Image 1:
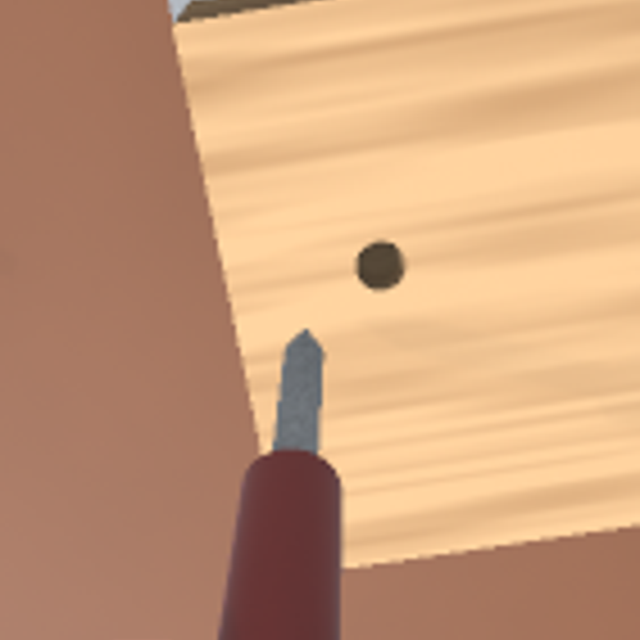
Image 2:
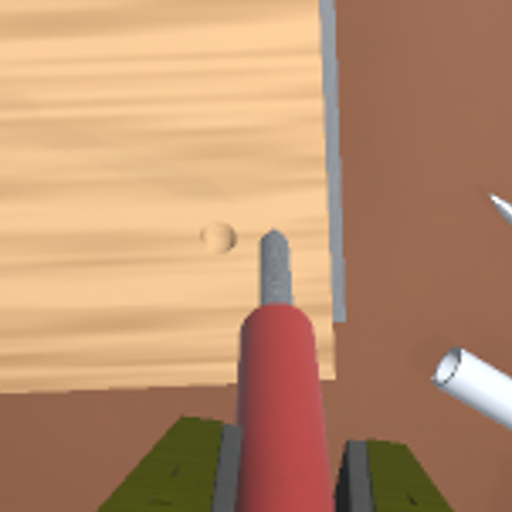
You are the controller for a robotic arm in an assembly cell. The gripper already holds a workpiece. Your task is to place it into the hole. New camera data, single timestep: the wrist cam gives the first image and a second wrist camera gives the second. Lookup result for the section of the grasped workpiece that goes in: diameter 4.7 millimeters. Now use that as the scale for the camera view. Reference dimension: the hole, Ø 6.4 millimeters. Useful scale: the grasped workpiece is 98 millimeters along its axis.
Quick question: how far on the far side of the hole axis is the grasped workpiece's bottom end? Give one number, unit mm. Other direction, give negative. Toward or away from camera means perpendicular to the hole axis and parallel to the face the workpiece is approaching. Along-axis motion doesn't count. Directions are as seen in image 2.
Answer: -6.6
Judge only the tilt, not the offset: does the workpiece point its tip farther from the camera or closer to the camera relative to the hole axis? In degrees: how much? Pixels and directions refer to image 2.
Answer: farther, 4°
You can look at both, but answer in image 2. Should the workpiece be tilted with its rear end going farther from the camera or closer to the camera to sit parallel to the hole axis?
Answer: farther
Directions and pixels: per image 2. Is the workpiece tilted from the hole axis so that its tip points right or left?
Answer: left
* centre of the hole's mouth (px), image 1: (381, 266)
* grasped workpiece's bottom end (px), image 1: (305, 331)
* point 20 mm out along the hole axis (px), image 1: (392, 318)
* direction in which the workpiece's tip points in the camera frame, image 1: [0.00, -0.57, 0.82]
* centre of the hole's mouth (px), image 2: (218, 237)
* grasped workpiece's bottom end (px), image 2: (273, 230)
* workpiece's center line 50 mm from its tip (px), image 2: (278, 381)
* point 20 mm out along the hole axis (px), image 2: (207, 291)
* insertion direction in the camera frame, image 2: [-0.03, -0.54, 0.84]
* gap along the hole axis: 7.3 mm
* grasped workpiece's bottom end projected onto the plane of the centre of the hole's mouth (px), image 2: (275, 212)
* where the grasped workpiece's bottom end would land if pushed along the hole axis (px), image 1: (305, 312)
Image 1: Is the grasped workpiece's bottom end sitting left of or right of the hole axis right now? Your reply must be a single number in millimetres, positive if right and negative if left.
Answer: -10.2
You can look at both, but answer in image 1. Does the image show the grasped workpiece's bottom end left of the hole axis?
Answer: yes
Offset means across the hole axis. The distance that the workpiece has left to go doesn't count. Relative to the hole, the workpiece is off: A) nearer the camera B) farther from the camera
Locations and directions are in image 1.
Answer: B
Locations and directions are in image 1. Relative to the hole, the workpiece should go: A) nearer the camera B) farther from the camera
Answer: A
